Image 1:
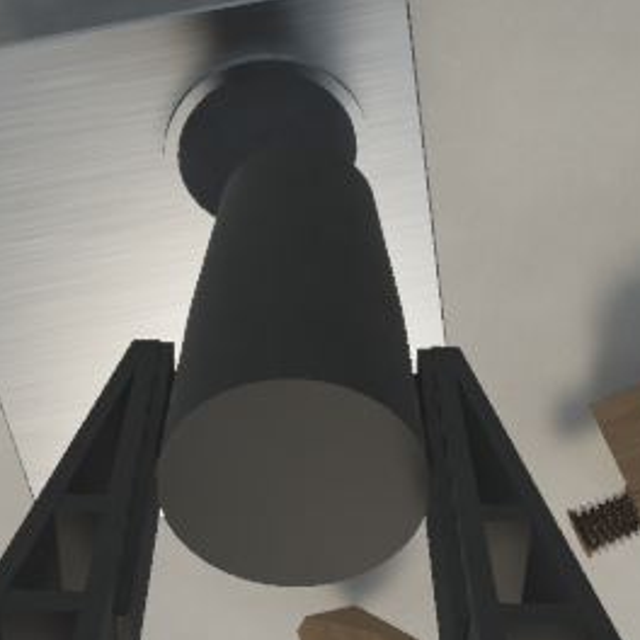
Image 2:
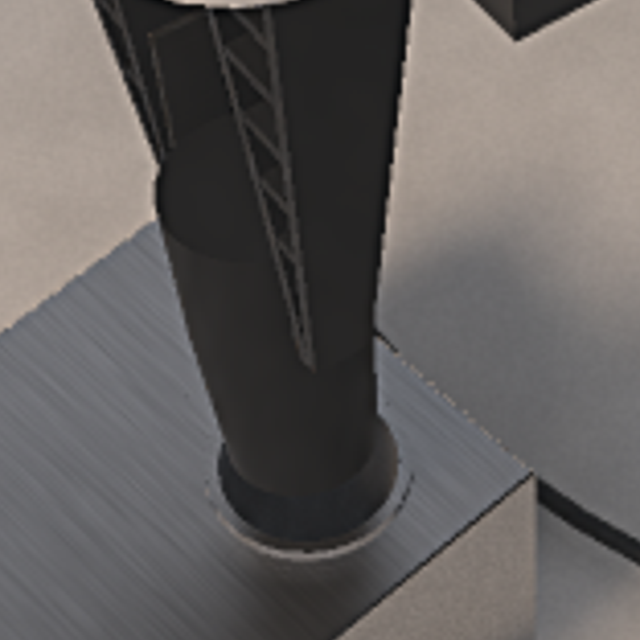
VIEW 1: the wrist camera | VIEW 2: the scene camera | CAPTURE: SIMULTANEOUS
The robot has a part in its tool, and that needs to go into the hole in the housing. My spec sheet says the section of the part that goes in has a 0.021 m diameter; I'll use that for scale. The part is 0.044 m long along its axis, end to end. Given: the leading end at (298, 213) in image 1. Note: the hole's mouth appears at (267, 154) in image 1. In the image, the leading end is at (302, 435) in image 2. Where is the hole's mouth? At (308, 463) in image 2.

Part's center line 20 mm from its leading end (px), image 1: (296, 316)
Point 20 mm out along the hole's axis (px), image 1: (282, 242)
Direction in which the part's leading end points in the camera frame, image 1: [0.03, -0.47, 0.88]
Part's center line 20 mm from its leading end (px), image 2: (282, 326)
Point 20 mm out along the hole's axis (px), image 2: (299, 370)
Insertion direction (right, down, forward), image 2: [-0.01, 0.58, 0.82]
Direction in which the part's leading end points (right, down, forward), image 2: [0.05, 0.65, 0.76]
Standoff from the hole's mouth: 11 mm
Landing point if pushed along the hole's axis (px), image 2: (307, 485)
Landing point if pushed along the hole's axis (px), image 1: (288, 166)

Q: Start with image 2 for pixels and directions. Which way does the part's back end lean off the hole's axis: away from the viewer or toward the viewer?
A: Away

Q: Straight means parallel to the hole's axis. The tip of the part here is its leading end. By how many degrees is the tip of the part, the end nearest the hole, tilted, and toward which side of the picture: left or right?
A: 2.7° to the right

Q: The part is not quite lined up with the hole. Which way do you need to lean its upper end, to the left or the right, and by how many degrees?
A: To the right, 2.7°

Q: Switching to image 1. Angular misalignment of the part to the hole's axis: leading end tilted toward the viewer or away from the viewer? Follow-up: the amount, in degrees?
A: 1.4 degrees away

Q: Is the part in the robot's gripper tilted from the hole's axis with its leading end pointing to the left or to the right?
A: Right
